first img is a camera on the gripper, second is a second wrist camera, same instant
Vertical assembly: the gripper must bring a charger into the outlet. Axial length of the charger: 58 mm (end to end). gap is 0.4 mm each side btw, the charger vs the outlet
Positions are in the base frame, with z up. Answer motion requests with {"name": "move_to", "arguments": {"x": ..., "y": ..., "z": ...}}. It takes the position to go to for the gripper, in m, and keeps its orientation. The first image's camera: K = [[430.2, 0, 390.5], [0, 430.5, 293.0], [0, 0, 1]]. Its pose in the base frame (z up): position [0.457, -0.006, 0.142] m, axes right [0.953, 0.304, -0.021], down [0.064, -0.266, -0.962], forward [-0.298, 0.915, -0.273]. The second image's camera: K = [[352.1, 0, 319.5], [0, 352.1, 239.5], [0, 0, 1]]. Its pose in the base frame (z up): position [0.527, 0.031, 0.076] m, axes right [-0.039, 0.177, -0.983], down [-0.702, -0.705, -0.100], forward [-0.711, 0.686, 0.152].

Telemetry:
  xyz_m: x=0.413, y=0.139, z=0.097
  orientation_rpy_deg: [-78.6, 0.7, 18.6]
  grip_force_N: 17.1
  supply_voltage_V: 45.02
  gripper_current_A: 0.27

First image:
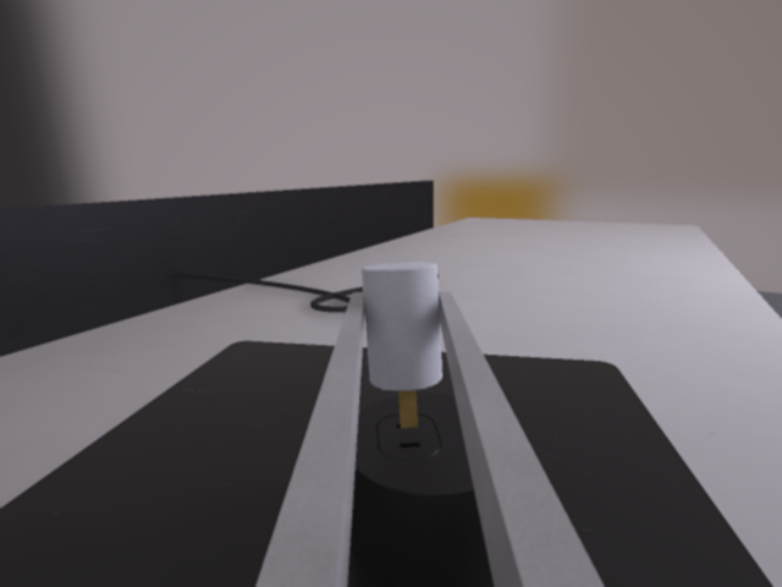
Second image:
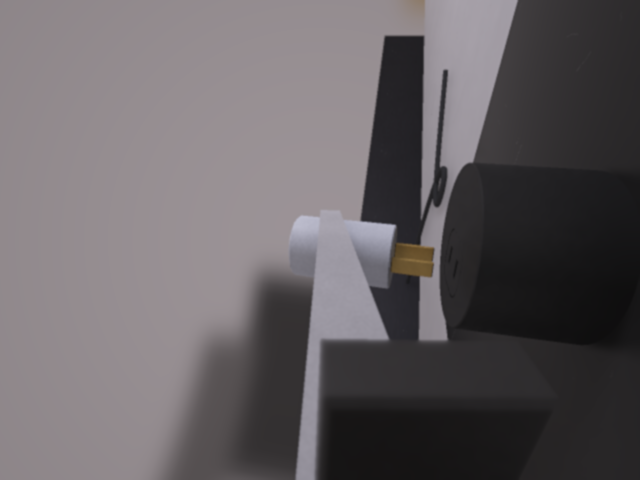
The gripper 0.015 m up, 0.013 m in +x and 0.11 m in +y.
{"name": "move_to", "arguments": {"x": 0.426, "y": 0.249, "z": 0.112}}
